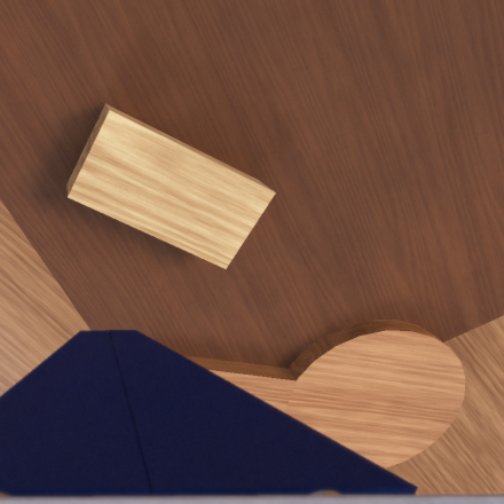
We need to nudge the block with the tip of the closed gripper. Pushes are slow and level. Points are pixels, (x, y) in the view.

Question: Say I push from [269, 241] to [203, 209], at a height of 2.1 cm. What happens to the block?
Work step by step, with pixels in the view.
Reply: In the view, it goes mostly left.
The center of mass is at [166, 188]. Projected to the push's height, it's at [169, 191].
The push's line passes through the center of mass.
Pushing left, through the center of mass, slides it with almost no turn.
Answer: It slides along with almost no turn.
